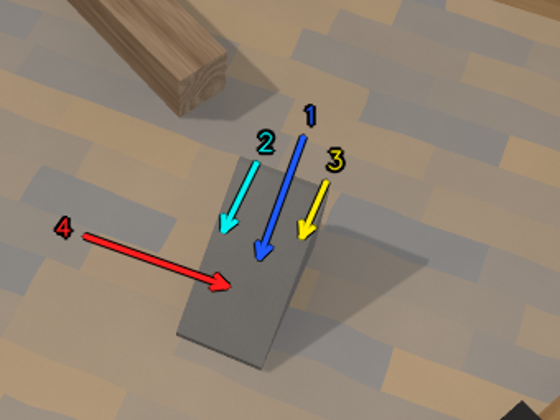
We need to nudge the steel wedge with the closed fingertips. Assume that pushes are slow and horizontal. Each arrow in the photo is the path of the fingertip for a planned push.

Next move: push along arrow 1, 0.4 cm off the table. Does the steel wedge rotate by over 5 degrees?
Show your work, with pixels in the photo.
The push goes from [303, 137] to [259, 257].
In the photo, it goes mostly down.
The center of mass is at [257, 254]. Projected to the push's height, it's at [256, 266].
The push's line passes through the center of mass.
Pushing down, through the center of mass, slides it with almost no turn.
Answer: No.
